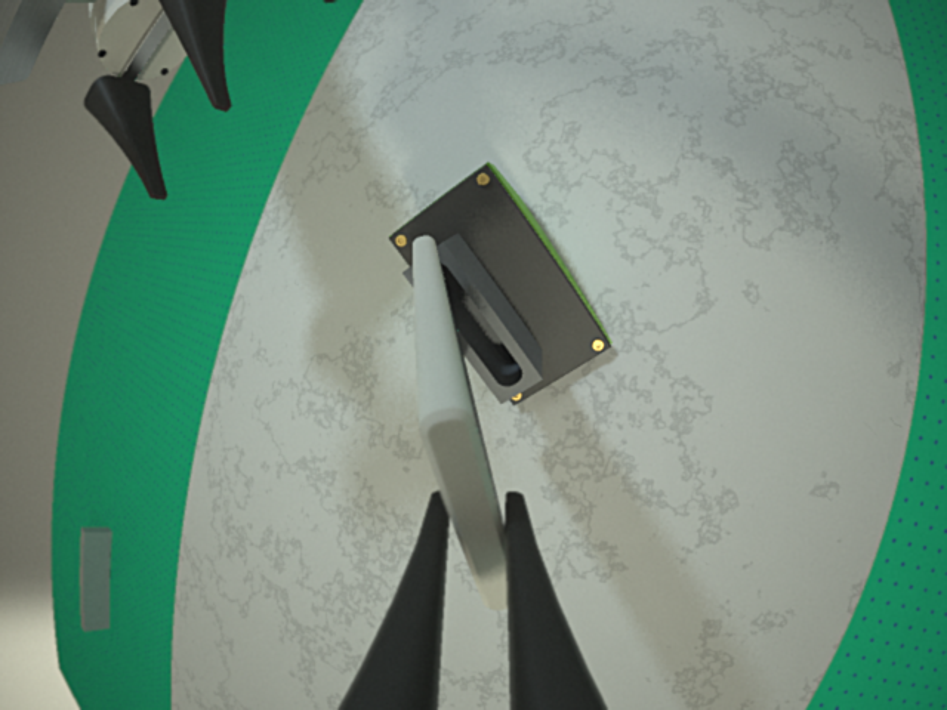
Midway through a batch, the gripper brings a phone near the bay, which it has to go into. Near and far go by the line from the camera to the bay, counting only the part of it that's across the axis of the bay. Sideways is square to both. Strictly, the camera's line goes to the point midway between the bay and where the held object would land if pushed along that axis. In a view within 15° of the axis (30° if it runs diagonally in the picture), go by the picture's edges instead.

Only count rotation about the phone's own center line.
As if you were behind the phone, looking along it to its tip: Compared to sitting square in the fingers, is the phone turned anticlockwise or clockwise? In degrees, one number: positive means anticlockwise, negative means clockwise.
12

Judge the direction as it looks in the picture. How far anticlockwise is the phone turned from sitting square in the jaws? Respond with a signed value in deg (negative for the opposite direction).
12

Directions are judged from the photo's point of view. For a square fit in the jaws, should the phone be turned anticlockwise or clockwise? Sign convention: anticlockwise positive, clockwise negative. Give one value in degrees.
-12

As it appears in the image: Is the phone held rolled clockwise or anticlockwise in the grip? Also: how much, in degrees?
anticlockwise, 12 degrees
